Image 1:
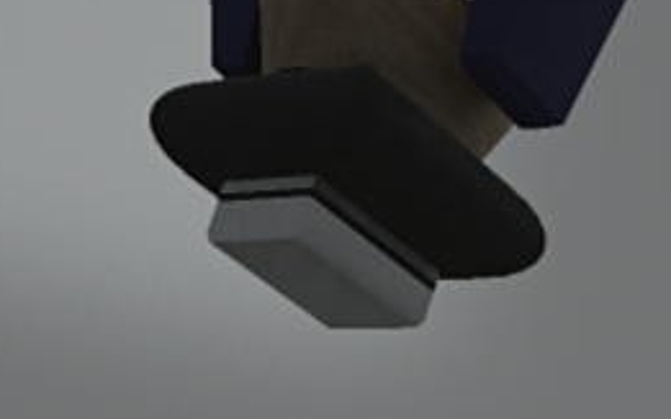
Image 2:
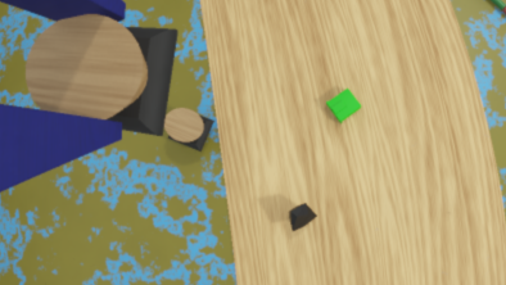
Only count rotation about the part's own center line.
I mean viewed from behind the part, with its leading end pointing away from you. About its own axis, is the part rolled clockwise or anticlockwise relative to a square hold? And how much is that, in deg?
Clockwise, 10°
